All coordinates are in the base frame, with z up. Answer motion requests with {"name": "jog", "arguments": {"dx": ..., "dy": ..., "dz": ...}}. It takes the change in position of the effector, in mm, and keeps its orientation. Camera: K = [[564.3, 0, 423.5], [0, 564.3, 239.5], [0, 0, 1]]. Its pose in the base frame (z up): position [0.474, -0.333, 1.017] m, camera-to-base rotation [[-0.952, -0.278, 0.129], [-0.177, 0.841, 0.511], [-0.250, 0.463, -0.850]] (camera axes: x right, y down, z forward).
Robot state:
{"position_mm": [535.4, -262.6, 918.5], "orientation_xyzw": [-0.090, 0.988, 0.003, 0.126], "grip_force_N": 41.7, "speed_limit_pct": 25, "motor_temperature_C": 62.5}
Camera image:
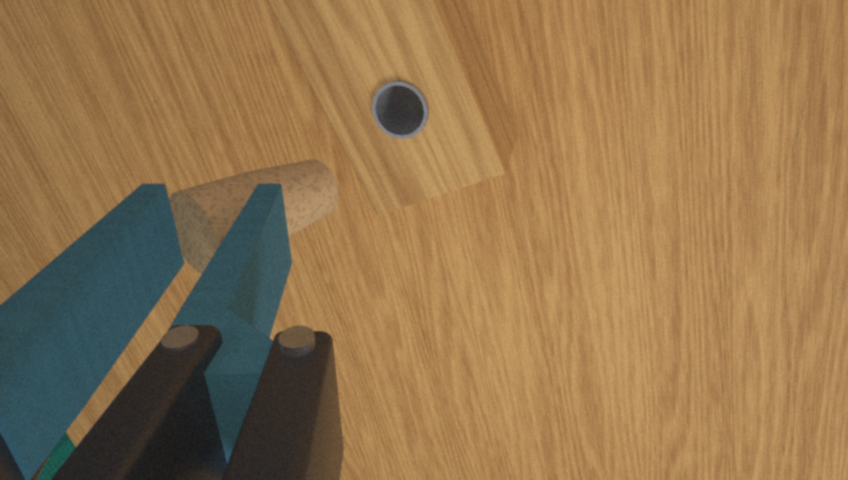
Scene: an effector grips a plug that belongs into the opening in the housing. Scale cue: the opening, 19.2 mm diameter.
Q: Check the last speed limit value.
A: 25%
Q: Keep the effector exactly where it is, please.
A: {"name": "jog", "arguments": {"dx": 0.0, "dy": 0.0, "dz": 0.0}}
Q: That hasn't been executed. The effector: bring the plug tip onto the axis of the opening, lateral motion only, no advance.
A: {"name": "jog", "arguments": {"dx": 0.0, "dy": -0.1, "dz": 0.0}}
